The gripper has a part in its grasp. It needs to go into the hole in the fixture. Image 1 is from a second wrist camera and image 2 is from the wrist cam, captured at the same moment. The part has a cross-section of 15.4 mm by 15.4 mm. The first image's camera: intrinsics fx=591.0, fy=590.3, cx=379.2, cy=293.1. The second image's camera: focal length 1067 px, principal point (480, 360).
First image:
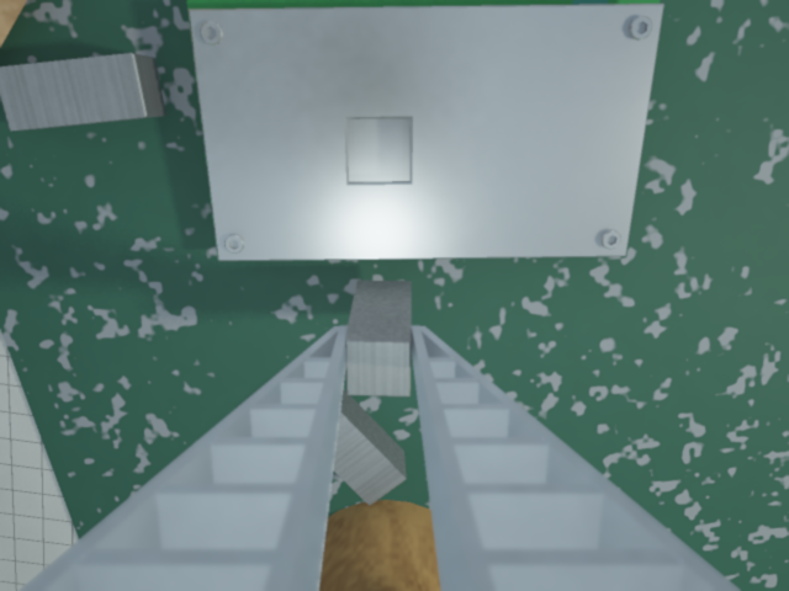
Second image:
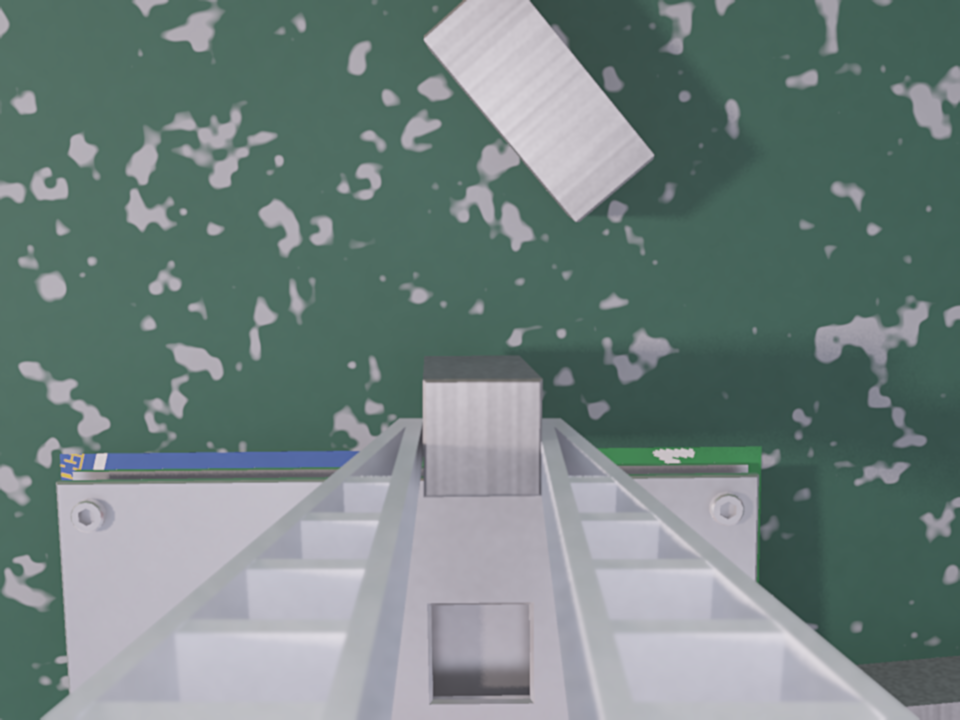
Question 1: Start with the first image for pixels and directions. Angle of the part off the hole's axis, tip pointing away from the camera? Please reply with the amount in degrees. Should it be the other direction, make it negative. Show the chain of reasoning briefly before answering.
Tip at (384, 304)
30 mm back along its center line: (379, 356)
If it were straight, that would be at (385, 352)
The difference has a component of 4.0 px away from the camera
At about 3.61 px/mm, that's 4.0 / 3.61 = 1.1 mm
Its tail end leans asin(1.1 / 30) = 2° that way, so its tip points toward the camera
Answer: -2
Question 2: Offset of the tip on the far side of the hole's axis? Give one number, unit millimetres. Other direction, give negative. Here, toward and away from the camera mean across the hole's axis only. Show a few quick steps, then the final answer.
The first image: tip at (384, 304), hole at (379, 151)
The second image: tip at (471, 402), hole at (481, 653)
Let g be the gap along the axis, d the offset away from the first image's camera, and s the offset to the right in the first image
s ≈ 0.7 mm
In the first image it looks 43.5 mm out along the axis: 0.15 g + 0.99 d - 0.01 s = 43.5
In the second image it looks -39.5 mm out along the axis: 0.39 g - 0.92 d + 0.02 s = -39.5
Solving: g = 1.7 mm, d = 43.7 mm
Answer: 43.7
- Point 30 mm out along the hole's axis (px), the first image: (379, 172)
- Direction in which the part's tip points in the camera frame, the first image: [0.05, -0.41, 0.91]
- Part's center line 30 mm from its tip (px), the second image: (480, 431)
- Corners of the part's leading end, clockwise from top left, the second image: (426, 358), (516, 357), (516, 446), (427, 447)
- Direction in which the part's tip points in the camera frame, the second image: [-0.05, -0.09, 0.99]
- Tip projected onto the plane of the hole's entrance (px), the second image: (472, 400)
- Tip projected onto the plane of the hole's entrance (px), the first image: (384, 301)
